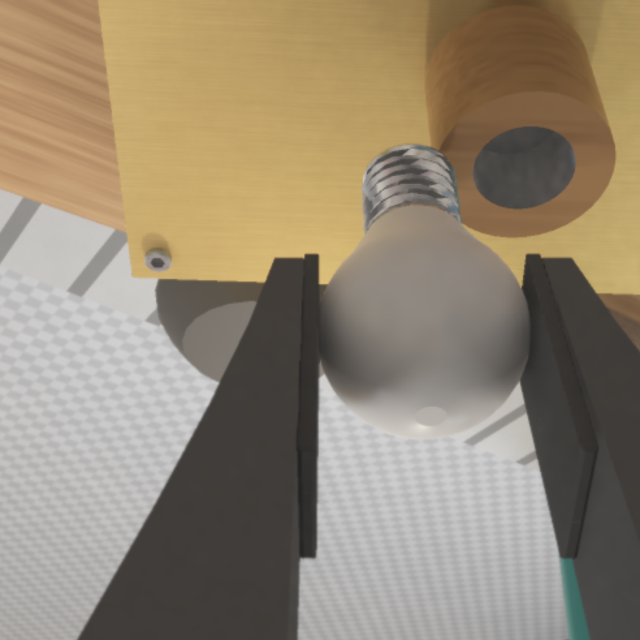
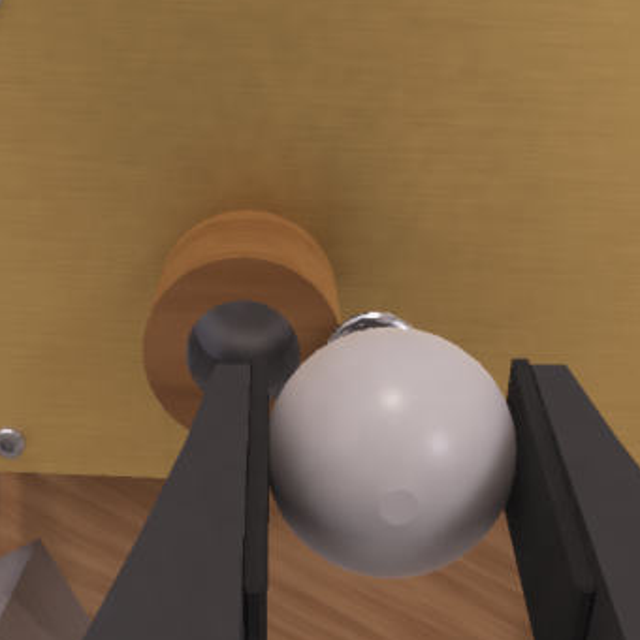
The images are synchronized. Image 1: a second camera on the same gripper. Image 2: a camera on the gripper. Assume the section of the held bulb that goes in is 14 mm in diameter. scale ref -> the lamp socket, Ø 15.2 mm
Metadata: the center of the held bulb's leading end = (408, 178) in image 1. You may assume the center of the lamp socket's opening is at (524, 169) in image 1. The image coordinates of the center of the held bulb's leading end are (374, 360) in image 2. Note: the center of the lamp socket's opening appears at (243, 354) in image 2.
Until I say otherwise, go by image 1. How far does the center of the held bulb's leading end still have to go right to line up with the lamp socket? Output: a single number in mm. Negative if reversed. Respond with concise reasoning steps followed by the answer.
Leading end at (408, 178), lamp socket at (524, 169)
Gap along the axis ≈ 2.2 mm
Pushed straight in, it lands at (407, 169)
Its miss has a component of 115.7 px left
Scale that way ≈ 6.81 px/mm
Offset = 115.7 / 6.81 = 17.0 mm
Answer: 17.0

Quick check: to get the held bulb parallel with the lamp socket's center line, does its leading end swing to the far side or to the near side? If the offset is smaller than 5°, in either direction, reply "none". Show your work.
If it were straight, the held bulb would be seen about 38° from end-on
It's seen about 40° from end-on
Its back end leans 40 - 38 = 2° to the far side, so its leading end points to the near side
Answer: none
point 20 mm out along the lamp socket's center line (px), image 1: (542, 259)
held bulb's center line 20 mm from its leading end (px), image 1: (417, 274)
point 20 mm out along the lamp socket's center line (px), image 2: (238, 415)
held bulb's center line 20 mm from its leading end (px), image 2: (383, 417)
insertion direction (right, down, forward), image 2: [0.00, -0.44, 0.90]
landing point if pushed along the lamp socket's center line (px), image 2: (373, 354)
